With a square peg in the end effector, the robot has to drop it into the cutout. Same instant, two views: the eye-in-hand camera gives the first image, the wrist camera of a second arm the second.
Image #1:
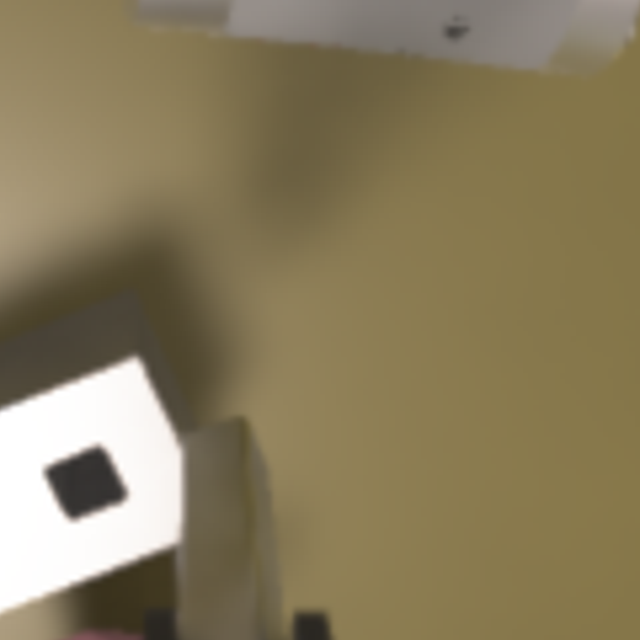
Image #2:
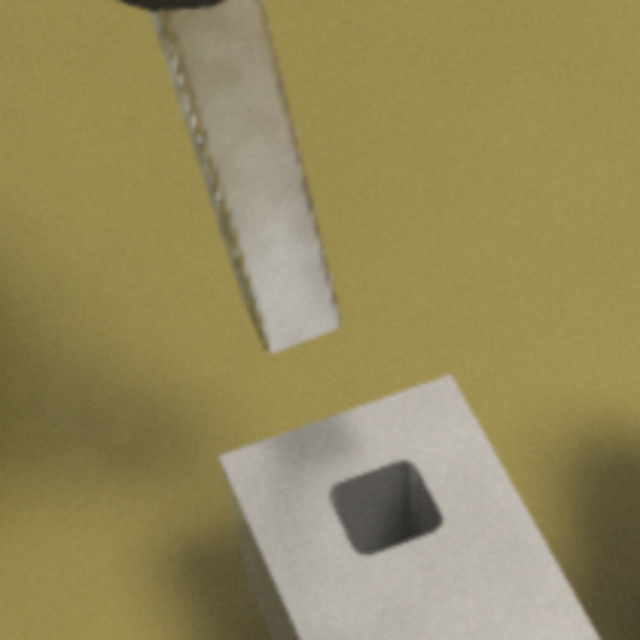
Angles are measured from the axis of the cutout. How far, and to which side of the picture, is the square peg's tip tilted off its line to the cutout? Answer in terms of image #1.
3° to the right

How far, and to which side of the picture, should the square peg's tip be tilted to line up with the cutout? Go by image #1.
3° to the left

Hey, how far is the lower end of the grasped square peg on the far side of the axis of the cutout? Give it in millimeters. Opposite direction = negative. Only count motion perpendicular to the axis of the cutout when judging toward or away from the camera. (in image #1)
-11

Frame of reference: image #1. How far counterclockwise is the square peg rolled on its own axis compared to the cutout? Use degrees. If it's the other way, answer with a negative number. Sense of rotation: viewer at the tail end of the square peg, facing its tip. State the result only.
-1

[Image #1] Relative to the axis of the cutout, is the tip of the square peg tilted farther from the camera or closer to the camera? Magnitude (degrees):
4° farther
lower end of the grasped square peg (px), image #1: (225, 455)
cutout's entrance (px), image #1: (85, 483)
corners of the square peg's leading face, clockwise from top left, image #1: (179, 436), (245, 412), (270, 473), (205, 496)
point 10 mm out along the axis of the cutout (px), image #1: (84, 512)
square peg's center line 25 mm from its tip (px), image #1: (228, 523)
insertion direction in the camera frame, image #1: [-0.09, -0.35, 0.93]
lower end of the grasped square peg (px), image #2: (292, 310)
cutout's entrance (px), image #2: (385, 507)
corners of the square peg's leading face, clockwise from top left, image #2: (240, 295), (317, 266), (345, 325), (266, 355)
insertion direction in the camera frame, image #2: [0.03, 0.54, 0.84]
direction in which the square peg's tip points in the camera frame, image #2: [0.09, 0.49, 0.87]
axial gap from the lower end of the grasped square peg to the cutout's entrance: 14 mm
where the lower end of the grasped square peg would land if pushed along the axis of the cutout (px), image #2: (303, 376)
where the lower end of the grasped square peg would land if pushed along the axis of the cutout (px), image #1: (219, 418)

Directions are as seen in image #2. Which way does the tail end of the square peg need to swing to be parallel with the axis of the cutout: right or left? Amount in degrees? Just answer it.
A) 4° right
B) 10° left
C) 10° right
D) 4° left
A

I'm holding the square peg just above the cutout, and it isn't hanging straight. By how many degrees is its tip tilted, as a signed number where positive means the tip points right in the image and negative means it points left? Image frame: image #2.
4°
